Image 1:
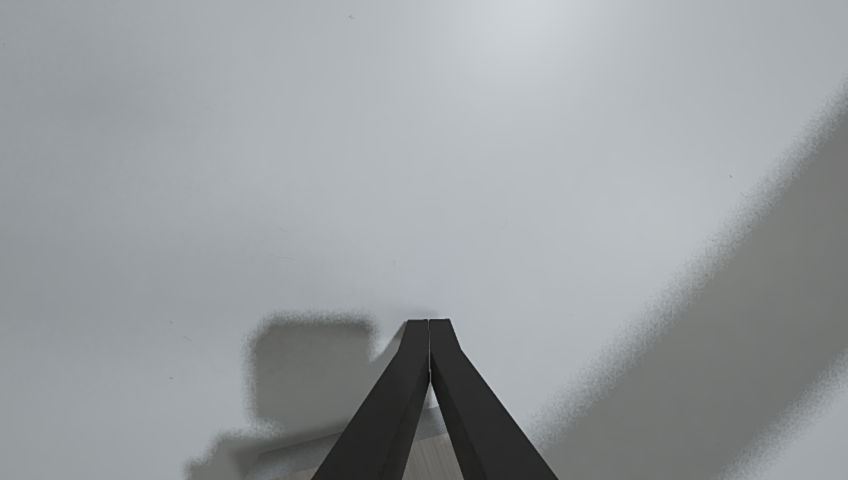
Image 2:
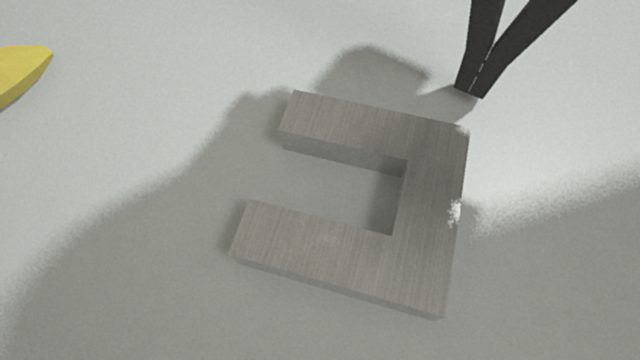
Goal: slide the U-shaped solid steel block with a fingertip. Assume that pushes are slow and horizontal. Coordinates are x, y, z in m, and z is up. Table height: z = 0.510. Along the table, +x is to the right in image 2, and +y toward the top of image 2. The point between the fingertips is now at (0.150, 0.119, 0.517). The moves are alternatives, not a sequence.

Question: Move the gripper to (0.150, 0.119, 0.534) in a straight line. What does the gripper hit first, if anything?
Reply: Nothing

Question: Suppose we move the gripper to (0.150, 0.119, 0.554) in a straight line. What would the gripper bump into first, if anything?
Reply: Nothing

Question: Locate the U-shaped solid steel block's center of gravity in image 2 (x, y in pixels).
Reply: (368, 197)

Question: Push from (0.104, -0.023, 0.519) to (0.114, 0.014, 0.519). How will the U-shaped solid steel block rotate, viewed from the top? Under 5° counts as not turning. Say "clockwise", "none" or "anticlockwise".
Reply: anticlockwise

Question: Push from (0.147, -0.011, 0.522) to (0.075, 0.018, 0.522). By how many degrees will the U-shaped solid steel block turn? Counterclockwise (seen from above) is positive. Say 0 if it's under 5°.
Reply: -35

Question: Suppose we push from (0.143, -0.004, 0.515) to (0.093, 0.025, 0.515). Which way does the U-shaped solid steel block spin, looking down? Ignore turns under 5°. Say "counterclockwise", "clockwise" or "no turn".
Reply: clockwise

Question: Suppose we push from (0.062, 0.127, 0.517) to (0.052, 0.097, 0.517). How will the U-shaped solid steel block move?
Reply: It slides, and turns counterclockwise by about 15° (seen from above).

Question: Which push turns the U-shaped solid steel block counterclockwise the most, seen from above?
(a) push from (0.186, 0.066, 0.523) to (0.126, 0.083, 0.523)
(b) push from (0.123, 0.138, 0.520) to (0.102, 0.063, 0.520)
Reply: (a)

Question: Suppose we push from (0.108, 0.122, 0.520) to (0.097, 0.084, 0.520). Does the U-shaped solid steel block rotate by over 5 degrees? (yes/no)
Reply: no
